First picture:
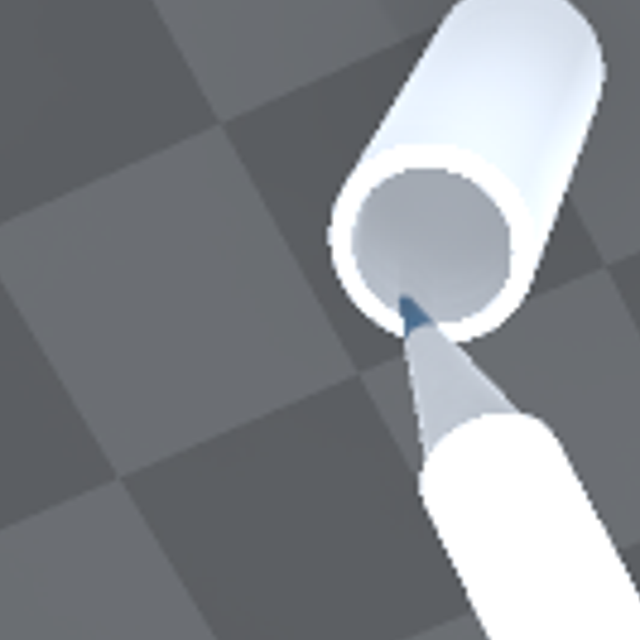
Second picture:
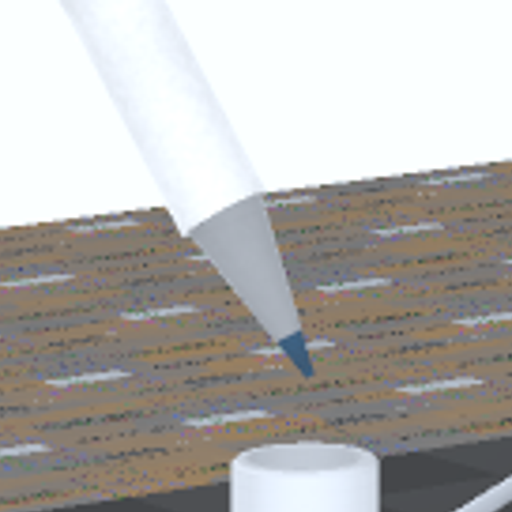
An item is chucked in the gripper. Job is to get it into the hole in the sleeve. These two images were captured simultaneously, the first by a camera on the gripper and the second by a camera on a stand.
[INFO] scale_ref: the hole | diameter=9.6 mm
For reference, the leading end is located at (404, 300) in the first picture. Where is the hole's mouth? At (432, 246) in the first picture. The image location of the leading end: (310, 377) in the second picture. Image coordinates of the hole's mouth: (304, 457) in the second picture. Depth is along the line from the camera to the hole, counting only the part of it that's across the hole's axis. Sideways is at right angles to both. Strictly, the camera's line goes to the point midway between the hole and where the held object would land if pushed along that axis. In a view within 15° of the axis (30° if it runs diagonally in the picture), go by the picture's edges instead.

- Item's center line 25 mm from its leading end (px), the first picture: (548, 585)
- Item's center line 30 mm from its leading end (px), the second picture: (145, 63)
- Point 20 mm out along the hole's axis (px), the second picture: (305, 220)
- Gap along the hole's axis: 6.6 mm
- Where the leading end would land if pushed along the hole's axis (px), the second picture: (310, 454)
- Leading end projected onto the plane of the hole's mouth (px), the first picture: (421, 265)
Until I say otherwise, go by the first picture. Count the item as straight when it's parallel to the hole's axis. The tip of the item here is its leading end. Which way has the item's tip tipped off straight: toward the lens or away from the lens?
Toward the lens, by 8°.
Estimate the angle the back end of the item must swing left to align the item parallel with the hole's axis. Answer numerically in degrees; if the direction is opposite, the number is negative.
31
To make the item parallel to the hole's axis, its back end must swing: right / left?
Left
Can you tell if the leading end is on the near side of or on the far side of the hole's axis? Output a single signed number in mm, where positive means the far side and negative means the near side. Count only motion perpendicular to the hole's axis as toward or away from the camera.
1.4
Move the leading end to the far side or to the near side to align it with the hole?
Near side
